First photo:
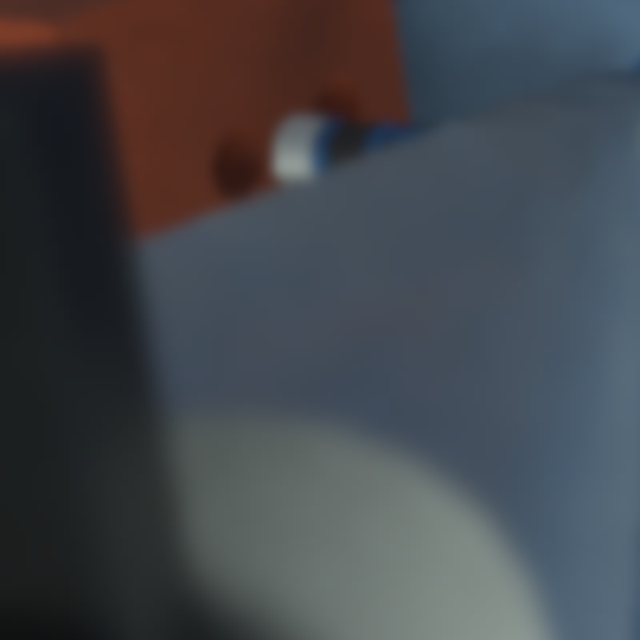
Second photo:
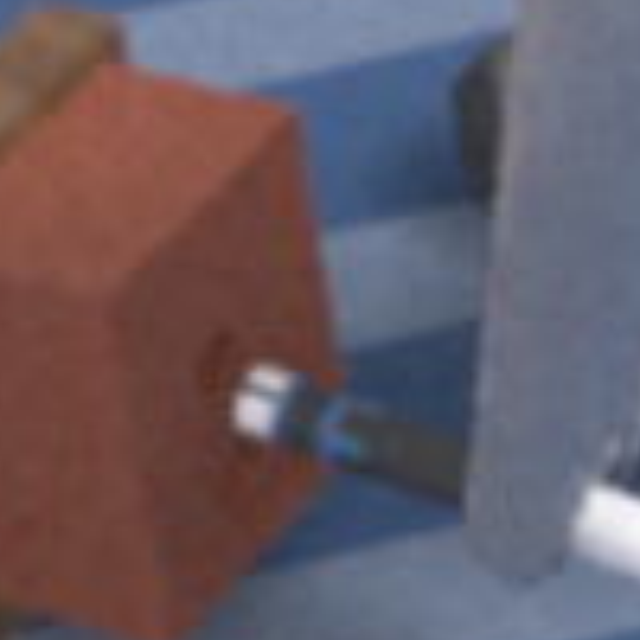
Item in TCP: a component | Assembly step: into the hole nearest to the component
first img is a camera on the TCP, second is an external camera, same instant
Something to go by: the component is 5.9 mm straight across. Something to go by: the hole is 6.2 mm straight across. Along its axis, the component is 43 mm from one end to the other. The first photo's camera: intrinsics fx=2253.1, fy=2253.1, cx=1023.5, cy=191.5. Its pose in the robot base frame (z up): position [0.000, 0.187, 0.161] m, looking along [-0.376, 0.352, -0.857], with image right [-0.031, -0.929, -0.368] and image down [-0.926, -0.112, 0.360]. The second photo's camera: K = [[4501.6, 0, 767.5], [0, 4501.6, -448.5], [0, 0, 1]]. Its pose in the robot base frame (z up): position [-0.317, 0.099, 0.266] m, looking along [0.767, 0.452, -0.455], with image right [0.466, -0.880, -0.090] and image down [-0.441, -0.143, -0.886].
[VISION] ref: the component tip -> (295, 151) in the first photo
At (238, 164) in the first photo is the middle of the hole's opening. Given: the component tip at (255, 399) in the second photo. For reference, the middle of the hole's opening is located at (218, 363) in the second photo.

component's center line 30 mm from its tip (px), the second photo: (548, 506)
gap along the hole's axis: 3.2 mm
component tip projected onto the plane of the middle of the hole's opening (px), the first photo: (264, 147)
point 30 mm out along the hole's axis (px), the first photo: (550, 206)
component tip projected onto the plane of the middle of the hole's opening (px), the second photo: (225, 391)
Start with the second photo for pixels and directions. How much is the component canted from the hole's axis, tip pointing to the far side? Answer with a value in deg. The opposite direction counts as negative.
-4
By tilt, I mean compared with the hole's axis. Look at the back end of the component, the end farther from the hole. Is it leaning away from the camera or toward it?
Away
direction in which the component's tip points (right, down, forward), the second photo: [-0.89, -0.23, 0.40]
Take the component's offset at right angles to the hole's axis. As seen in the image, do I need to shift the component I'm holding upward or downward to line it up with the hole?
upward
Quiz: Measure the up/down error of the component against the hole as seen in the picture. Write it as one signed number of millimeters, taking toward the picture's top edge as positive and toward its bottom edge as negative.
-2.2 mm
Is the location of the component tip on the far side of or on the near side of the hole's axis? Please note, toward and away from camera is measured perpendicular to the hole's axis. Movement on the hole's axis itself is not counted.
far side
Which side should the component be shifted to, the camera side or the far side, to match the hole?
The camera side, 2.5 mm.
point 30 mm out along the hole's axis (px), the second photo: (507, 442)
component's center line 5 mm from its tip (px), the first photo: (348, 155)
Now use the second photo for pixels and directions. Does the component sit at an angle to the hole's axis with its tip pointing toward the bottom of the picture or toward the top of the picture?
up
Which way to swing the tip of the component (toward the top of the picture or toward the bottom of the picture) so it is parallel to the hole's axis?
down
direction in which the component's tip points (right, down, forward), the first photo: [-0.96, -0.07, 0.26]
